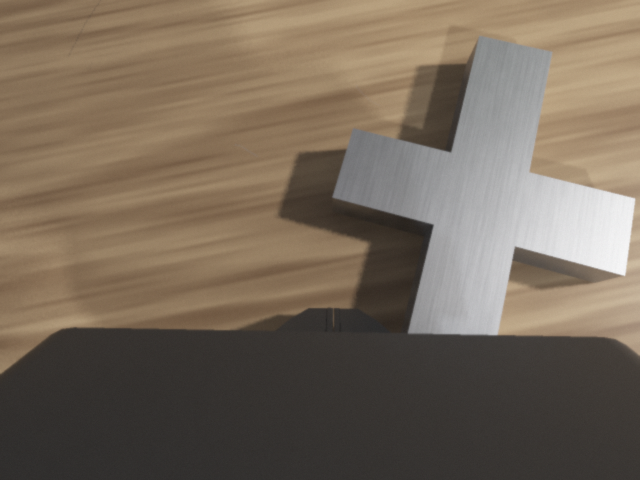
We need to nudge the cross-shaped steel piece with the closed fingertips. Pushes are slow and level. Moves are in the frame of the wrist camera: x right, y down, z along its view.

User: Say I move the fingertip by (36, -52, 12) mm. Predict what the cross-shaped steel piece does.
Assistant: It slides, and turns clockwise by about 20° (seen from above).

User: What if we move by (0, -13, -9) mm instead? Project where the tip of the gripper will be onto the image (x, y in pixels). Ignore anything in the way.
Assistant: (334, 277)
